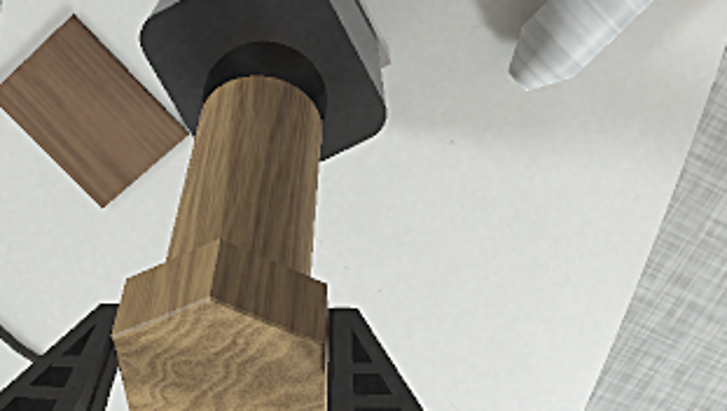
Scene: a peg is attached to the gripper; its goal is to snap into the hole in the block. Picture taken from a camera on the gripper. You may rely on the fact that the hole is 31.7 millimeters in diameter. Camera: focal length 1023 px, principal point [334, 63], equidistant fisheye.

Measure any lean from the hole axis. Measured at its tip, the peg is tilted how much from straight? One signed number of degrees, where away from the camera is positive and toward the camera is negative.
-14°

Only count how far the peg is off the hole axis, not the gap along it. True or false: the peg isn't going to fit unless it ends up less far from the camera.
True

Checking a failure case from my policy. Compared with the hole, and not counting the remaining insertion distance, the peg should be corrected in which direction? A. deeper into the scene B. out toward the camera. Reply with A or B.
B
